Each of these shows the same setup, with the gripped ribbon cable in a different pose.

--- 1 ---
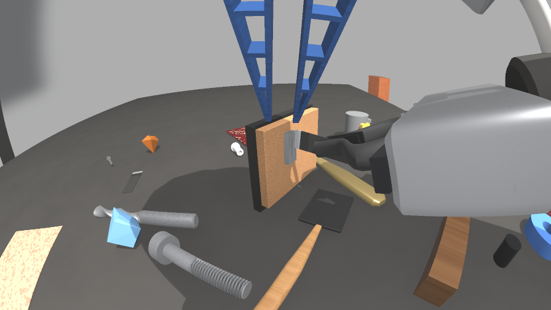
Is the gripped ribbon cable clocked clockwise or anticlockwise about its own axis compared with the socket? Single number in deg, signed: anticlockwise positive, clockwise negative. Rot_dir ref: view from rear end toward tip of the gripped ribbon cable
0.7
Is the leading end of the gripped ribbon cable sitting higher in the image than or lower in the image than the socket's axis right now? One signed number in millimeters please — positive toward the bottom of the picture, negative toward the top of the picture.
-6.6
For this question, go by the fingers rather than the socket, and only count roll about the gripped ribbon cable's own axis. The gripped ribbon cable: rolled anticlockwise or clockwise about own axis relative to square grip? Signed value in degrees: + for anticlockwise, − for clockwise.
-1.2
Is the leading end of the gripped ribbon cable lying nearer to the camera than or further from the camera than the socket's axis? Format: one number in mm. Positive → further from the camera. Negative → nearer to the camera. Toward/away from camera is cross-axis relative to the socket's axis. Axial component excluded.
-3.3
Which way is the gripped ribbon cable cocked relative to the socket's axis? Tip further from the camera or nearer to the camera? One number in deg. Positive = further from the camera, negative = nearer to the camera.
-7.1
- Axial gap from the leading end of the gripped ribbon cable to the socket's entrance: 2.0 mm

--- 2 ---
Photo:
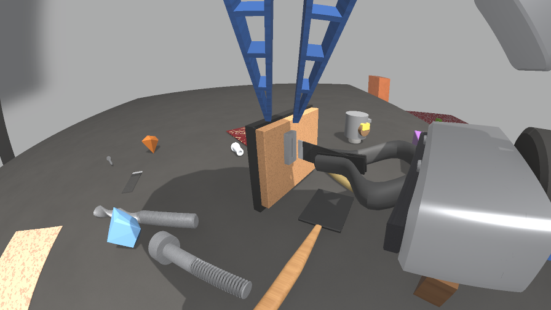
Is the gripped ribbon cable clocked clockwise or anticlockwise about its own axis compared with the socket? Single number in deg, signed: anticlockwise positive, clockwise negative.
2.4
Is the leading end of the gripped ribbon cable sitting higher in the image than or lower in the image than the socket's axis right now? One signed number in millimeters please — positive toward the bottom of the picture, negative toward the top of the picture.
-0.4
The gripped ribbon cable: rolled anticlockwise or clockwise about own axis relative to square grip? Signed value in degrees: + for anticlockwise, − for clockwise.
0.5
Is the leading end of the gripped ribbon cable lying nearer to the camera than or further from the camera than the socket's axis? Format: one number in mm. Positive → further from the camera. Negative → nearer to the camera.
-2.2
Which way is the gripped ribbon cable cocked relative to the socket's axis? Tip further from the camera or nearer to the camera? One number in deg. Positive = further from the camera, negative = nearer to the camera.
7.8
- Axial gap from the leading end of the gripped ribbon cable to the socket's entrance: 5.7 mm

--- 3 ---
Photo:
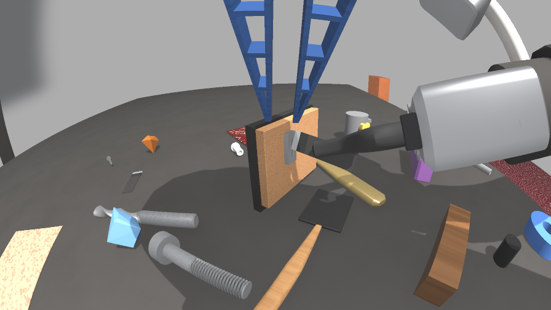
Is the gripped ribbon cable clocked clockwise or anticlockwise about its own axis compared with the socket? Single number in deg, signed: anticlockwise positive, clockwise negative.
-16.2
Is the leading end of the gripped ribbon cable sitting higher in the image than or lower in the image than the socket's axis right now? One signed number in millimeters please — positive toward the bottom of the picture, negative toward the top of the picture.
-5.8
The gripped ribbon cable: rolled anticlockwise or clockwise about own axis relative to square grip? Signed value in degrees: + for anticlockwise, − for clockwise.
-0.1
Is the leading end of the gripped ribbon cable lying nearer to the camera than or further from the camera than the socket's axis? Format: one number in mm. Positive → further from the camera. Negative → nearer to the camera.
-2.7
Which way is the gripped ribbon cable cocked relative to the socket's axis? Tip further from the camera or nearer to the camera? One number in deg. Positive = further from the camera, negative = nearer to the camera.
-2.7
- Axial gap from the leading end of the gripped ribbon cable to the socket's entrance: 0.9 mm

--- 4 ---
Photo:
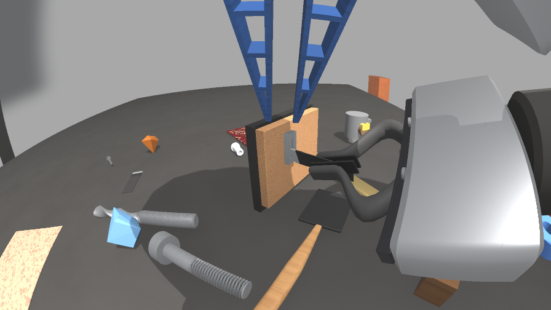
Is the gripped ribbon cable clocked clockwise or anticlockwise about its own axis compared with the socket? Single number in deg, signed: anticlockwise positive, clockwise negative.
24.0
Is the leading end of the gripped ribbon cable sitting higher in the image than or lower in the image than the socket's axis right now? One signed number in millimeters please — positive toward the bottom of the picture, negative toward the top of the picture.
4.8
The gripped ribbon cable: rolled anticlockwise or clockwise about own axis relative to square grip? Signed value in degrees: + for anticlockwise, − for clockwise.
-0.2
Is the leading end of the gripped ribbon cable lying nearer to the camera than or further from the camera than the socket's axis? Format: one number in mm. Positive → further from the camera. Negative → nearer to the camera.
-0.3
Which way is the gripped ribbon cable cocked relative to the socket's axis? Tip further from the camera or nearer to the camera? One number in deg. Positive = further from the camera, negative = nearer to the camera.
3.9
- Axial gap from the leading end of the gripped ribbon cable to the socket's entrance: 2.0 mm

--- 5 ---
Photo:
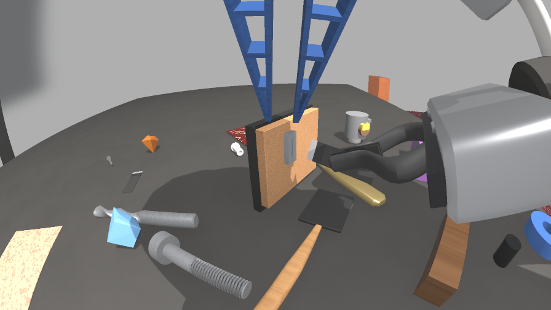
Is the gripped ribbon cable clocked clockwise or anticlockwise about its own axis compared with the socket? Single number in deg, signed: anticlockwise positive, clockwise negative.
-17.1
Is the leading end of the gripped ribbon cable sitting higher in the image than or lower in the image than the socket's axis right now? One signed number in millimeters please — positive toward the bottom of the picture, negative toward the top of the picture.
-2.0
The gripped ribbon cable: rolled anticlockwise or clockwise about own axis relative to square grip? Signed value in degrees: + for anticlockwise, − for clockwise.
-17.0
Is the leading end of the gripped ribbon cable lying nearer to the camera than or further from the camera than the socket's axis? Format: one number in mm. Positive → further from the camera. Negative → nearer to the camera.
-3.8
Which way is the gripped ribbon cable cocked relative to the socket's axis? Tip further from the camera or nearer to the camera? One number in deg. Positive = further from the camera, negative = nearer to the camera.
-2.5
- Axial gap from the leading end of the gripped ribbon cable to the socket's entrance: 14.4 mm

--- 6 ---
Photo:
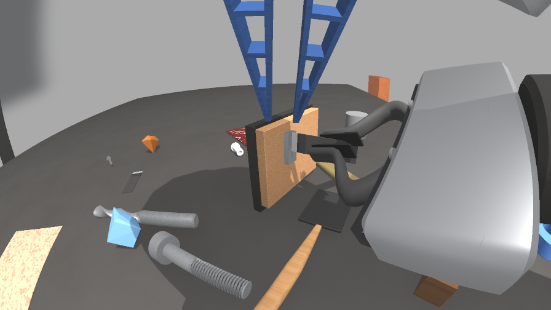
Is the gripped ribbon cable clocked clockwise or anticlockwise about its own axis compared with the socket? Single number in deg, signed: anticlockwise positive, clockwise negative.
-5.0
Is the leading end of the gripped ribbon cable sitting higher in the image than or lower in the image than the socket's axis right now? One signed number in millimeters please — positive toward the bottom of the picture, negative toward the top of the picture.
-4.0
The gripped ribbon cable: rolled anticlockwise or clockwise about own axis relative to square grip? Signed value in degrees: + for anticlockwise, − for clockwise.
-32.4
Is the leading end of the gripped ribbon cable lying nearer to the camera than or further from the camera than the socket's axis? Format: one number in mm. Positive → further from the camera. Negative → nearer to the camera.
-3.1
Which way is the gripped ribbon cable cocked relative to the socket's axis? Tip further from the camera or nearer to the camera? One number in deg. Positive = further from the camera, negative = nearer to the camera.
-4.6
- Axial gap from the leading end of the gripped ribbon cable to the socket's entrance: 0.3 mm

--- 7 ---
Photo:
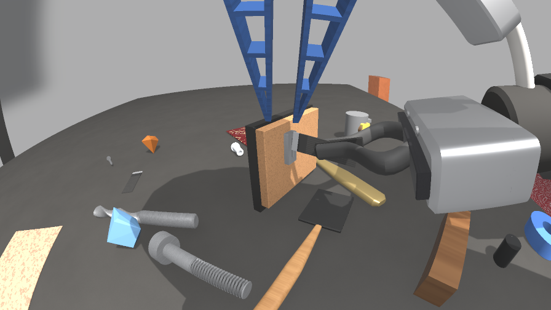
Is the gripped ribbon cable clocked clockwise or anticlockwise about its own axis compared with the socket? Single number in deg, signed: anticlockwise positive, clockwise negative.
0.0
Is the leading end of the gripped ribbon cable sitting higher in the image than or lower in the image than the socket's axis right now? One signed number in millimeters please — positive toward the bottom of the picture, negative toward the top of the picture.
-4.7
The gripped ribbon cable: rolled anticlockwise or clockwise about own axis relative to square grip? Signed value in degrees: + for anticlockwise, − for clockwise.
0.0
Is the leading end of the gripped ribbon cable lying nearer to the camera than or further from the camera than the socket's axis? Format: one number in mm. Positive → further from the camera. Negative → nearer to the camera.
-4.0
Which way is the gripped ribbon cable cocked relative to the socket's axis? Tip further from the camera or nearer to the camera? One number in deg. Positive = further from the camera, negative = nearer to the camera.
-12.1
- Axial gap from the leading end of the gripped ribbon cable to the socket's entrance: 1.0 mm

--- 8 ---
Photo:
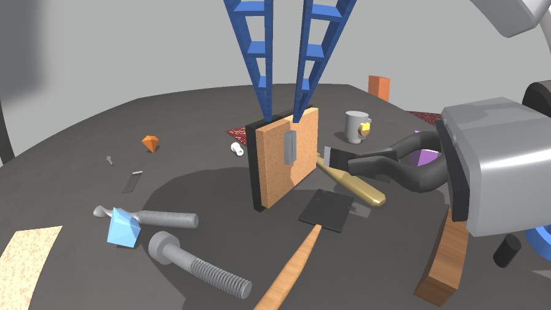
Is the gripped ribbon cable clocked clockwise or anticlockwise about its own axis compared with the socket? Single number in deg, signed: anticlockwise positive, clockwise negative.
0.0
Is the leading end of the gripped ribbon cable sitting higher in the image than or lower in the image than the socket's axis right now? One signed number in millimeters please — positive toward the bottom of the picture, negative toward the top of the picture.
0.0
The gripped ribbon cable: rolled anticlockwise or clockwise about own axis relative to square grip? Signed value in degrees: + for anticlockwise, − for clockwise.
0.0
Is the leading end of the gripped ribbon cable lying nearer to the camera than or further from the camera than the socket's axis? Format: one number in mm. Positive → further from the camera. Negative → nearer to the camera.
0.0
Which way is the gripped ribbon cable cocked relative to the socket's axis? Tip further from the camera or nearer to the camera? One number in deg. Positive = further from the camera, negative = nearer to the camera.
0.0
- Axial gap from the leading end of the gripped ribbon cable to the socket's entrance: 23.9 mm
